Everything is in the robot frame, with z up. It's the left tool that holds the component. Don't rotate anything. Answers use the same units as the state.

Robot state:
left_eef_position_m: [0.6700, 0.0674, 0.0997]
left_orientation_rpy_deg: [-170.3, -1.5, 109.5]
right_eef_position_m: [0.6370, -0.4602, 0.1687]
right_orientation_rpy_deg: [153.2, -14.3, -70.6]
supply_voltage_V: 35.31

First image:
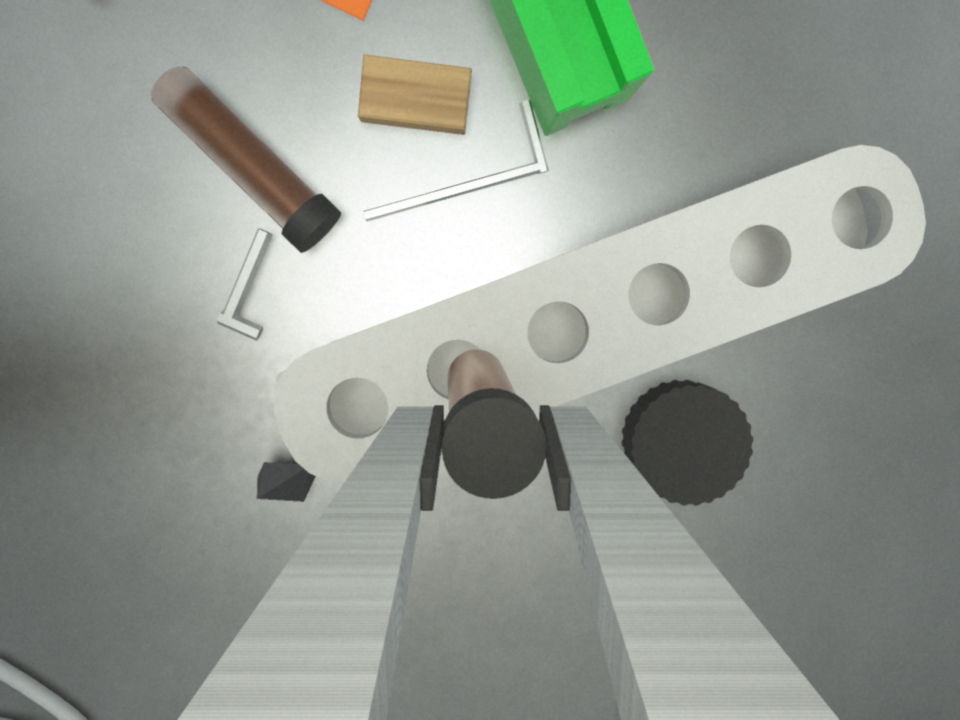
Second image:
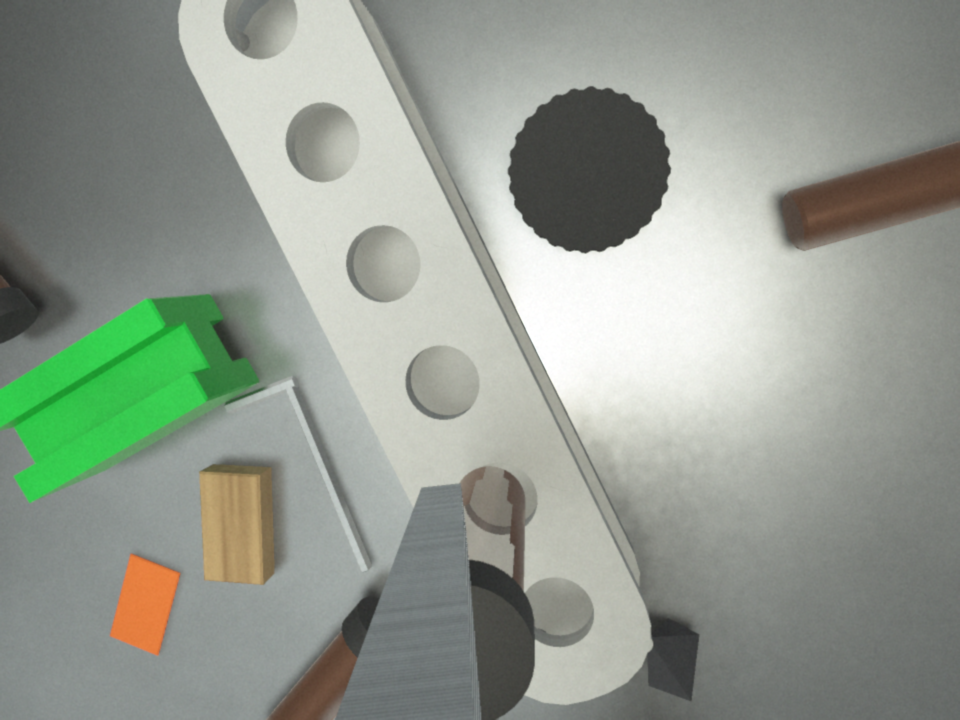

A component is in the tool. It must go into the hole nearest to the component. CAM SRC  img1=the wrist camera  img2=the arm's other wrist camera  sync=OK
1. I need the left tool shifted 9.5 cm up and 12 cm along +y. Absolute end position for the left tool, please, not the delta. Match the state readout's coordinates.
[0.6700, 0.1874, 0.1947]
